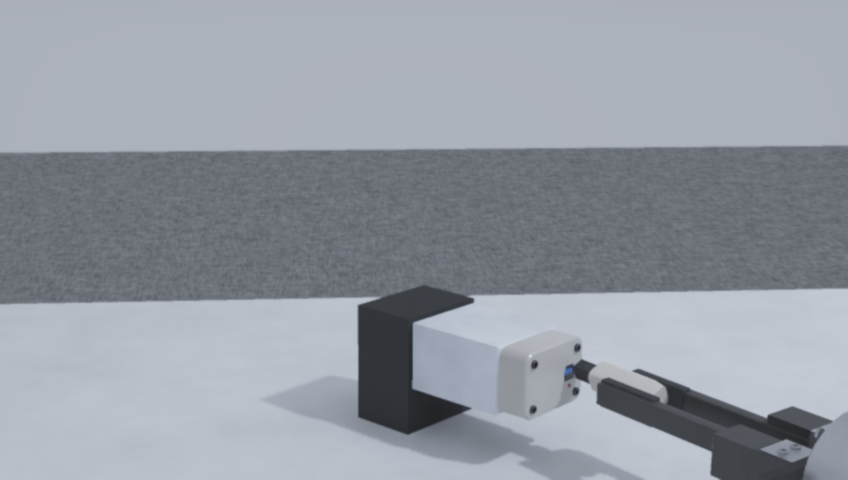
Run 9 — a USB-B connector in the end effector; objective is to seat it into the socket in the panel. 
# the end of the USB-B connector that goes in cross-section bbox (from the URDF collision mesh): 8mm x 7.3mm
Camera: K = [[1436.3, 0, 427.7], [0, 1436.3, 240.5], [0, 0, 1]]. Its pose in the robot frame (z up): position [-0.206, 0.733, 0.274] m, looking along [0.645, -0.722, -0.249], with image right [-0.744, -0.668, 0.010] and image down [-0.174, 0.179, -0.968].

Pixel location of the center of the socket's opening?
(569, 372)
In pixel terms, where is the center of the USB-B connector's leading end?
(579, 367)
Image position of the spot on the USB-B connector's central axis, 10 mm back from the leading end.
(594, 374)
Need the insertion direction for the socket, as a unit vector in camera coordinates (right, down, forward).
[-0.74, -0.17, 0.65]
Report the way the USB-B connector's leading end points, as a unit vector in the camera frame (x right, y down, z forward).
[-0.67, -0.24, 0.71]
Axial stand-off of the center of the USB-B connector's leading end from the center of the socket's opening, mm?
4.1 mm
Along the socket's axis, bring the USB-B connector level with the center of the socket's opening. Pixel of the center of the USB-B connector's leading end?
(572, 365)
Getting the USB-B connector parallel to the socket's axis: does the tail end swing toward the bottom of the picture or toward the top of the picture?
Up
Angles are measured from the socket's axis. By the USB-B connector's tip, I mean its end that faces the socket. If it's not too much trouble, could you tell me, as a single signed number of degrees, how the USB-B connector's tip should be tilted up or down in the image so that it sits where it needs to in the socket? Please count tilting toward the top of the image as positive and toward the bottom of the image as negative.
-5°
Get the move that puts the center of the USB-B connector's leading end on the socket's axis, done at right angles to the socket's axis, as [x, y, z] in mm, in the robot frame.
[0.0, 2.1, -2.7]
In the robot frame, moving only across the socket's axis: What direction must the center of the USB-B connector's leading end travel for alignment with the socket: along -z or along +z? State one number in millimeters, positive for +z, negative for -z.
-2.7
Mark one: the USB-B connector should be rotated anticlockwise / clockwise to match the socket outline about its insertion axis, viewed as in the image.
clockwise
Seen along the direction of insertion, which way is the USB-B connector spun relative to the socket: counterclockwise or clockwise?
It's spun counterclockwise.
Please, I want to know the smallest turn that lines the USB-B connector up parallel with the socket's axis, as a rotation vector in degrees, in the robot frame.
[0, 3, 6]
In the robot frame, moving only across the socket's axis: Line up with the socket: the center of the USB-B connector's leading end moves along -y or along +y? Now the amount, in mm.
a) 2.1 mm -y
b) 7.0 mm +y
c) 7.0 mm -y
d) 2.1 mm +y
d
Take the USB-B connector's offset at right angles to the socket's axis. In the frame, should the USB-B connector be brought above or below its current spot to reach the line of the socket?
Below
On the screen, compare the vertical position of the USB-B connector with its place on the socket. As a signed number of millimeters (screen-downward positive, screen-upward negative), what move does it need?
+3.4 mm
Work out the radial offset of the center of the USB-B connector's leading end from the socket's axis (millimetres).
3.5
